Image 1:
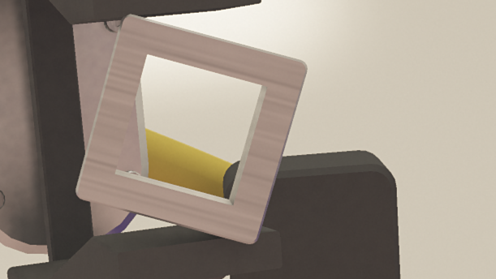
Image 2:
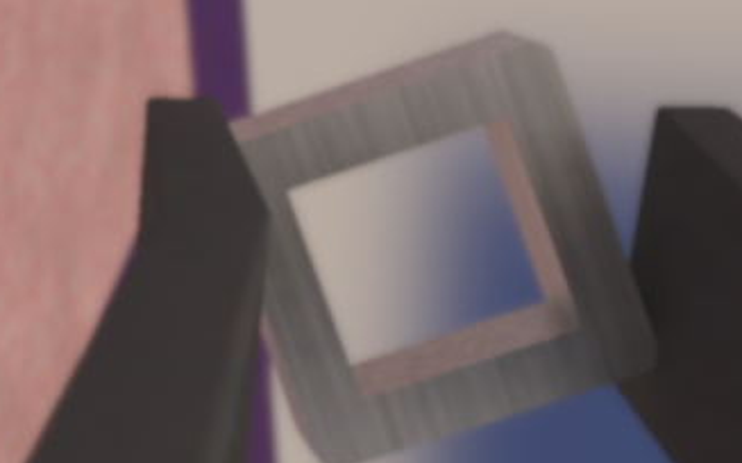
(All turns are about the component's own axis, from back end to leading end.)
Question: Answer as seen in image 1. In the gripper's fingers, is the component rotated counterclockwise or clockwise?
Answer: clockwise
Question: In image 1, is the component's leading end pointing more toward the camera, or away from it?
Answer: toward
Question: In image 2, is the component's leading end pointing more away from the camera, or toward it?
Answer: away
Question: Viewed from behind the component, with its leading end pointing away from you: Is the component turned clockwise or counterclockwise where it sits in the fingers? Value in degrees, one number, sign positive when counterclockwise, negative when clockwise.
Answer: 21
